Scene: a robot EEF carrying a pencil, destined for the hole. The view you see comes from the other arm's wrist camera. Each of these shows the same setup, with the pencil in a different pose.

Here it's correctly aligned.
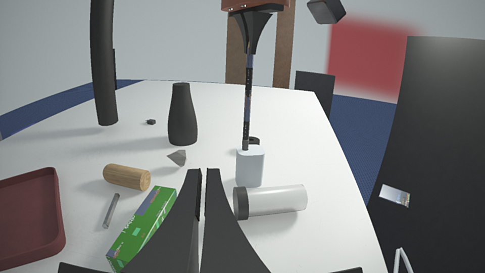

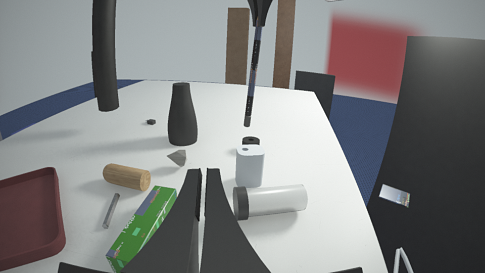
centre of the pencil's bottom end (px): [246, 126]
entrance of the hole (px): [245, 149]
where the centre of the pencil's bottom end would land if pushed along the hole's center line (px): [245, 150]

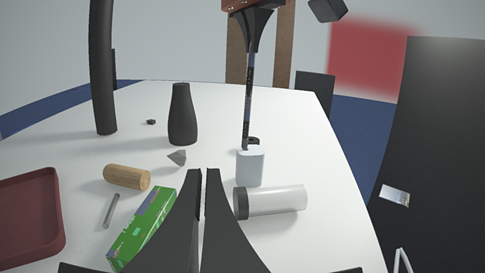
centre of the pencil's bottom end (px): [244, 147]
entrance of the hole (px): [245, 149]
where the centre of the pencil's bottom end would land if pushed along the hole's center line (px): [244, 149]

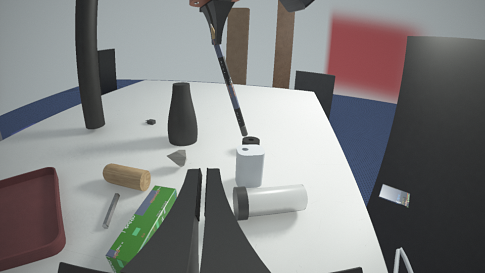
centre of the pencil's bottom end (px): [245, 135]
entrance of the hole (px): [245, 149]
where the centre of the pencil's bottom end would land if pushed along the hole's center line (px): [244, 147]
